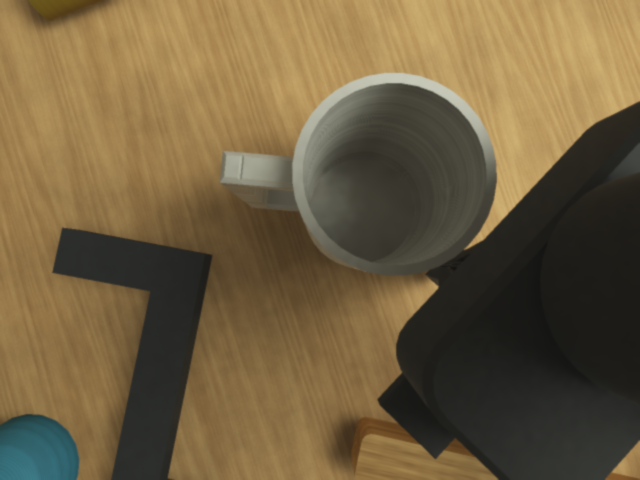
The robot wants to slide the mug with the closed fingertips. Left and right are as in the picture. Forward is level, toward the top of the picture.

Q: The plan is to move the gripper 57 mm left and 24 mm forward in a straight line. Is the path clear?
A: No
